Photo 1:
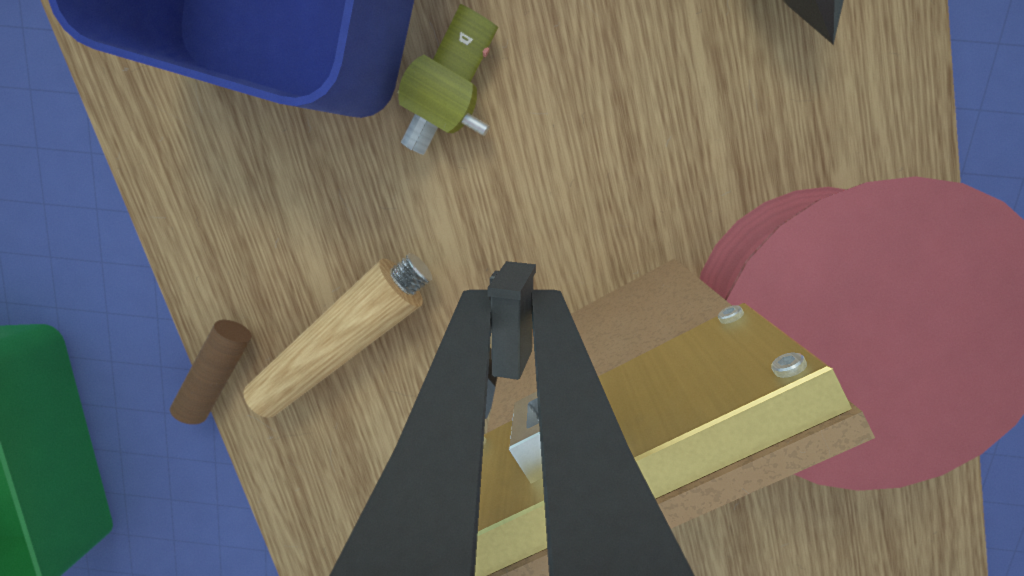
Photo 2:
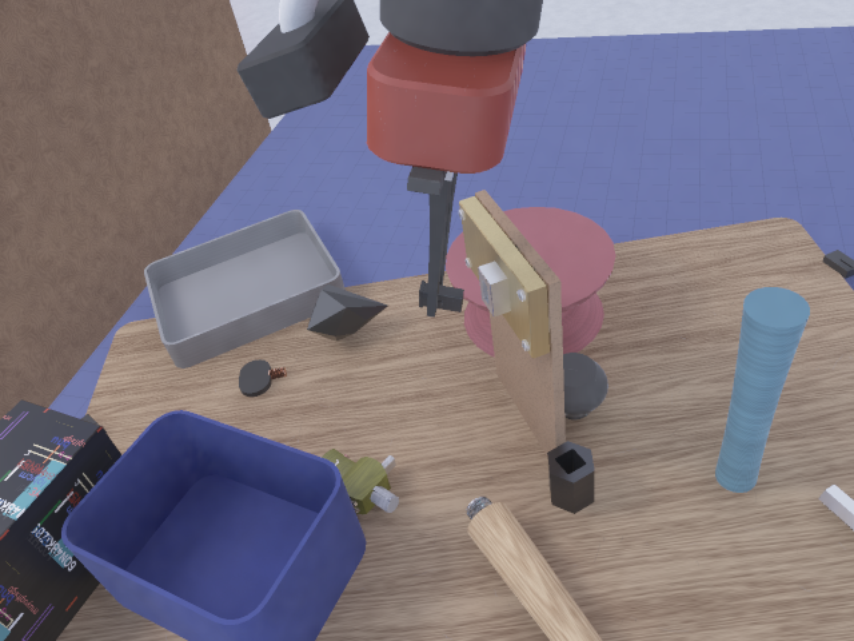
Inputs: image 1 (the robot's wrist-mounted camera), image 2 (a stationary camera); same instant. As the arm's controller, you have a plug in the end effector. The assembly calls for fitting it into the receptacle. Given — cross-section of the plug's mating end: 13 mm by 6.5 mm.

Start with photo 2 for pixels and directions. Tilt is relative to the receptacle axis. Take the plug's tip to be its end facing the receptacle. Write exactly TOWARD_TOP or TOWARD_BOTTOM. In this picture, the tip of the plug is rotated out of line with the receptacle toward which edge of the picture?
TOWARD_BOTTOM
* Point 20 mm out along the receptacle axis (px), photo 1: [497, 338]
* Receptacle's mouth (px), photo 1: [540, 408]
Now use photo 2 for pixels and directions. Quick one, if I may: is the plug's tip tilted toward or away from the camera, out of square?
Toward
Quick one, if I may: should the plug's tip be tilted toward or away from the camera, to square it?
Away
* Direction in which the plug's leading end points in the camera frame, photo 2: [0.98, 0.17, -0.11]
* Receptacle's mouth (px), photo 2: [485, 292]
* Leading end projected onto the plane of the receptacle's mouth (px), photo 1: [540, 408]
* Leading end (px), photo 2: [462, 301]
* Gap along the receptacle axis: 13.0 mm
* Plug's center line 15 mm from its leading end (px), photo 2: [434, 296]
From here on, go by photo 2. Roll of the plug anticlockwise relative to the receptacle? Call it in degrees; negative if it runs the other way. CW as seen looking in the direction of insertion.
-15
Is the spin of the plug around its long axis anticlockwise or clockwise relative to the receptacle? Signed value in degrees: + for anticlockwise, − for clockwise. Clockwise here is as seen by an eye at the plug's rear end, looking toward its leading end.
-15
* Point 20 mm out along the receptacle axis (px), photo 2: [449, 305]
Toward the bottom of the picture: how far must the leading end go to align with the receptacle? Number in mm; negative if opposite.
-0.2
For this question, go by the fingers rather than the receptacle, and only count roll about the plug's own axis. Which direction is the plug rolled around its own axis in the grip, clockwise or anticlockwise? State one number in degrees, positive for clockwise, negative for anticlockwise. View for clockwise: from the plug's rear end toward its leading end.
15
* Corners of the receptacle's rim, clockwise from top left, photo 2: [481, 278], [487, 286], [489, 306], [484, 298]
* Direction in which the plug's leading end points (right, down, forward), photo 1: [0.00, 0.90, 0.43]
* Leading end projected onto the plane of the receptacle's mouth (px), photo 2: [485, 292]
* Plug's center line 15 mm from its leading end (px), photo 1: [512, 305]
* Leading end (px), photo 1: [512, 363]
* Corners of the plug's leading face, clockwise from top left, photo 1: [506, 347], [532, 350], [519, 381], [491, 376]
